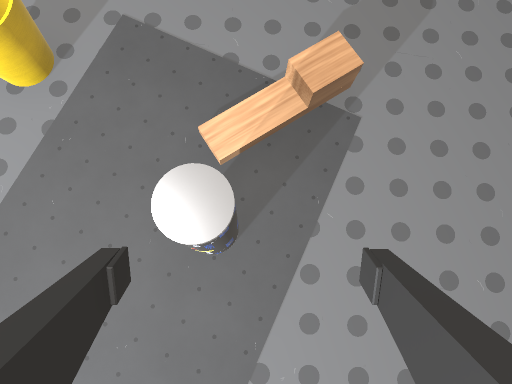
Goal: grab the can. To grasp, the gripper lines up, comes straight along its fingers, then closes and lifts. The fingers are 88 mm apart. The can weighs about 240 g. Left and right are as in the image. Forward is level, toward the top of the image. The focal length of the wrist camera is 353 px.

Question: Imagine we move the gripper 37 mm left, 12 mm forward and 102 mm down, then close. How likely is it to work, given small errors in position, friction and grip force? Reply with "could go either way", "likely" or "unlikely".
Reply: unlikely

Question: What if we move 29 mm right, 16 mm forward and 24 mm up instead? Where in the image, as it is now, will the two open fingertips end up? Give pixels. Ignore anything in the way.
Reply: [201, 212] and [467, 213]

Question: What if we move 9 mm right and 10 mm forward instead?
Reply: [155, 237] and [381, 238]

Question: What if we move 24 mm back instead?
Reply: [124, 332] and [364, 331]

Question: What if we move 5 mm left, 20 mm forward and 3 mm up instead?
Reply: [117, 210] and [345, 212]

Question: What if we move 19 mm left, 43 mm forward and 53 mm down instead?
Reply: [131, 185] and [290, 187]

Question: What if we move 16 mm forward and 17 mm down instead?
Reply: [145, 227] and [346, 228]

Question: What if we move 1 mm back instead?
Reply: [129, 266] and [360, 266]

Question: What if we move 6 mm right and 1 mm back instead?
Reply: [144, 266] and [375, 267]
